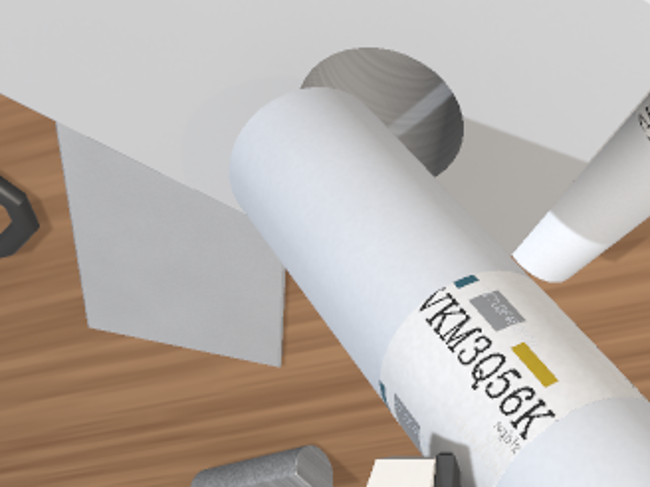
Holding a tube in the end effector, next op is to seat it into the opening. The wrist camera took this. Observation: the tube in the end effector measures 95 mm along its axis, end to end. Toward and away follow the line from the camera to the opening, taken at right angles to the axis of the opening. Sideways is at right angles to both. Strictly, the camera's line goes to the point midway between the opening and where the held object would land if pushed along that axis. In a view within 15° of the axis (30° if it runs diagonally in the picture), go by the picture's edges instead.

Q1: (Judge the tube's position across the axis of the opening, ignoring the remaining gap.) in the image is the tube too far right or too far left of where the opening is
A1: too far left

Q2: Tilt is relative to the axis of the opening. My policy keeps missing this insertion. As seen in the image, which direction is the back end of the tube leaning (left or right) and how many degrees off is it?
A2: Right, 31.7 degrees

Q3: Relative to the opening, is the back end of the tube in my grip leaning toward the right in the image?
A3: Yes

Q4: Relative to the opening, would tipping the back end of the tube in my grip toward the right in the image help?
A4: No
